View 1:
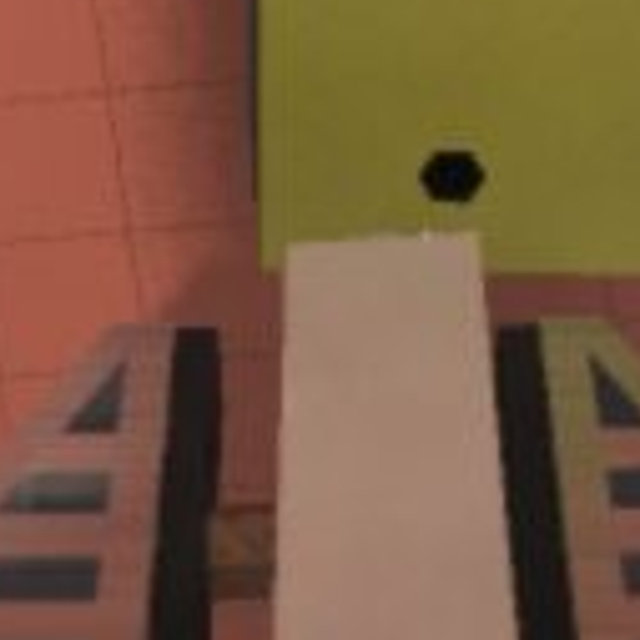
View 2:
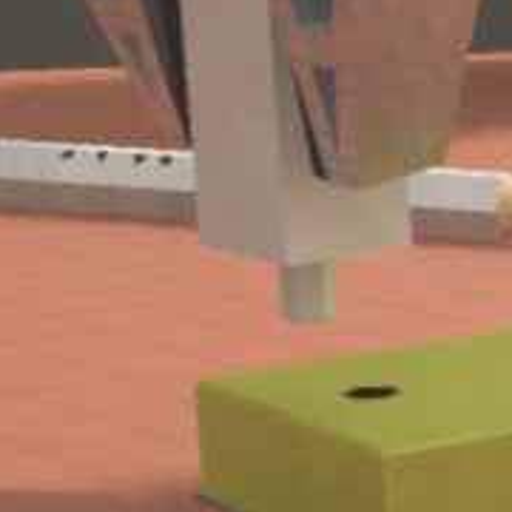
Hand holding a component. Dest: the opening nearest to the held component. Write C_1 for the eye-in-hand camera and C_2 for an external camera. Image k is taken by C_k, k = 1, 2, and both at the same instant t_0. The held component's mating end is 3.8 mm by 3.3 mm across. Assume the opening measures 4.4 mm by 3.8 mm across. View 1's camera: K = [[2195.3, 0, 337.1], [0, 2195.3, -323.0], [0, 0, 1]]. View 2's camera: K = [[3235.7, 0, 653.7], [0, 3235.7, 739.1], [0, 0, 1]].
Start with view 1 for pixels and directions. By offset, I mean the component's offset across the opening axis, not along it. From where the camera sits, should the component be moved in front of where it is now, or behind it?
in front
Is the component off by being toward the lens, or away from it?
Away from the lens, 1.9 mm.
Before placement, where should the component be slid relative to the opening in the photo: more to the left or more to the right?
It should be slid more to the right.
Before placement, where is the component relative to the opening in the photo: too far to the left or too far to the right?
It's too far to the left.
